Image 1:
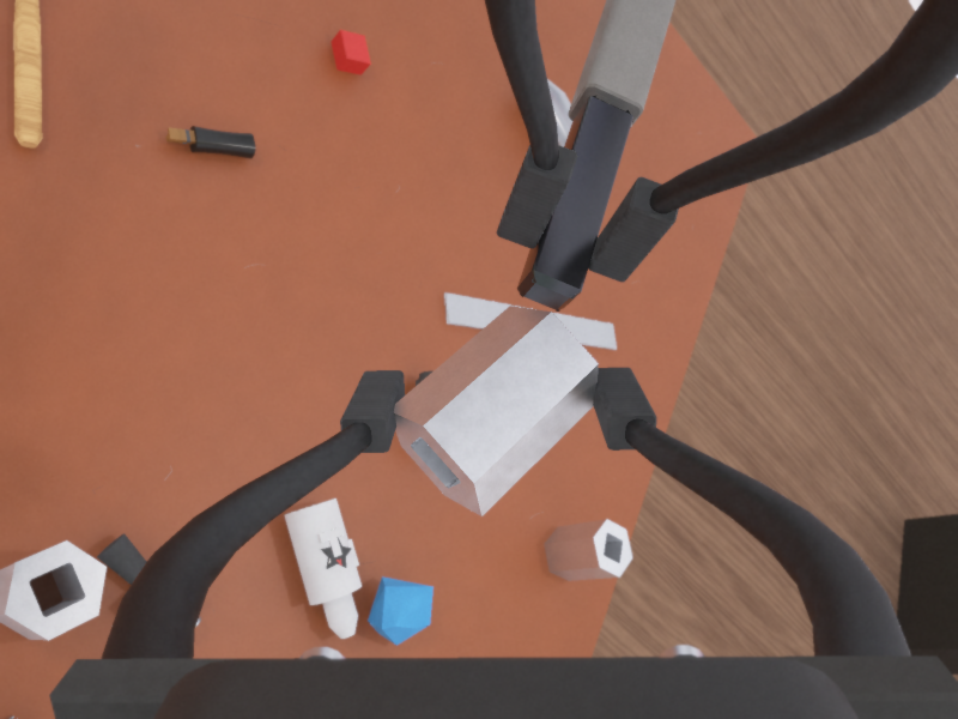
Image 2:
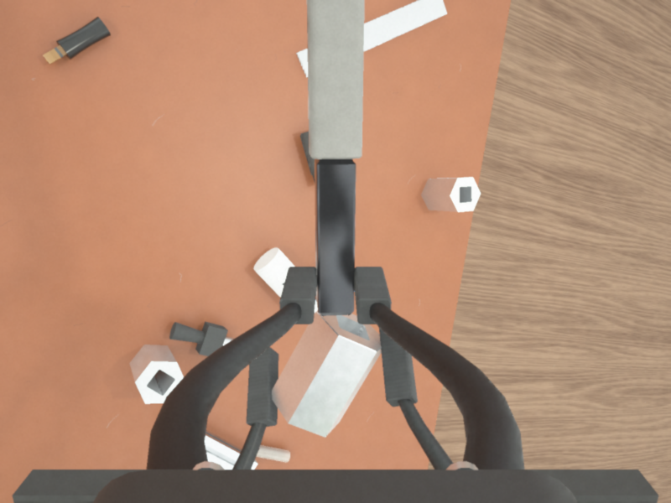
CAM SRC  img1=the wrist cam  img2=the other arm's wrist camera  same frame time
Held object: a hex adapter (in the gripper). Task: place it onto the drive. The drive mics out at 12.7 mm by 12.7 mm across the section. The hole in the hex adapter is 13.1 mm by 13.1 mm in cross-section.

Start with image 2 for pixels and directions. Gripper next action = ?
Tilt the hex adapter's back end 28 deg right and 4 deg away from the camera, pivoting on its leading end. Shift the hex adapter 6.6 mm left and 7.0 mm toward the camera. Then push it straight on.
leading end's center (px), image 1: (554, 353)
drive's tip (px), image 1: (546, 297)
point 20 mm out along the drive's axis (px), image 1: (521, 373)
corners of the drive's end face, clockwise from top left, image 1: (532, 280), (574, 297), (558, 313), (519, 296)
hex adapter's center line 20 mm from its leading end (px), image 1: (496, 406)
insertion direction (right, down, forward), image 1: [0.30, -0.89, 0.34]
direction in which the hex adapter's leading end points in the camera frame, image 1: [0.70, -0.61, 0.37]
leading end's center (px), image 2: (352, 326)
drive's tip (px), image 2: (334, 310)
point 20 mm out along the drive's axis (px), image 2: (334, 359)
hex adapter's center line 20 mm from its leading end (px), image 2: (327, 369)
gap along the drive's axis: 9.9 mm
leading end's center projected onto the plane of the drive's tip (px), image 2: (352, 302)
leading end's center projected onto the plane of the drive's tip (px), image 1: (565, 317)

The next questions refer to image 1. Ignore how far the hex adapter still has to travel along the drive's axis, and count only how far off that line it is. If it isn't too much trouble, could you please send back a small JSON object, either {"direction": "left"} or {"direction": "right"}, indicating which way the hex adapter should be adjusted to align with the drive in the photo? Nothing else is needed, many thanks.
{"direction": "left"}

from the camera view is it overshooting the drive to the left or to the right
to the right
